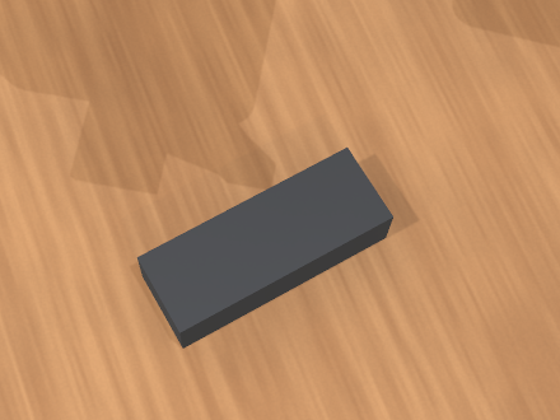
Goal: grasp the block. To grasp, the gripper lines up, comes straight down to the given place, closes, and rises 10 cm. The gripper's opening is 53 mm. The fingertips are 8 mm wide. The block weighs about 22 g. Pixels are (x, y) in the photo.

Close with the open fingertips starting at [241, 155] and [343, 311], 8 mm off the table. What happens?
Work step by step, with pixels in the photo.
Way in: clear.
The fingers overlap it by 8 mm from their tips.
Width at the pads: 23 mm
Once gripped, the pads press on it head-on.
Weight: about 22 g
Center of mass: [265, 247], 8 mm horizontally from the middle of where it's gripped
The pads can hold that.
Answer: It's held firmly, and lifts cleanly.
